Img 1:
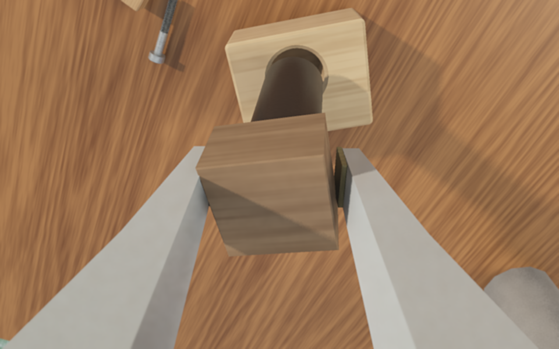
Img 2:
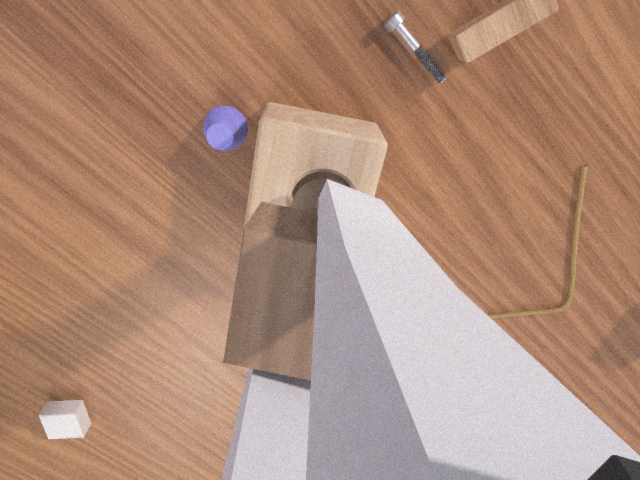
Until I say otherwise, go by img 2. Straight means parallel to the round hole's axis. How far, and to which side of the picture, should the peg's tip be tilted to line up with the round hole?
4° to the left
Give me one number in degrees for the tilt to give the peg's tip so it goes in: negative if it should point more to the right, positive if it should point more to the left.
+4°
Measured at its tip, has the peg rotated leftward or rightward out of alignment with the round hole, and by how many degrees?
Rightward, 4°
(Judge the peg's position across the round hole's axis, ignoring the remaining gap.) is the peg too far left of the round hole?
no
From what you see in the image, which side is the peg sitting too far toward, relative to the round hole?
The right
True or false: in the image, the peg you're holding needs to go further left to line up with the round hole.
True
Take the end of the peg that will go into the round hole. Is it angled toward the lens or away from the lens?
Away from the lens
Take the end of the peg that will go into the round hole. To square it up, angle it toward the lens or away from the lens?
Toward the lens
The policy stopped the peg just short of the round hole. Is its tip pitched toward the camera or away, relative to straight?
Its tip is pitched away from the camera.
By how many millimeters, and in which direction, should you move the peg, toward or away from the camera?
1.4 mm away from the camera
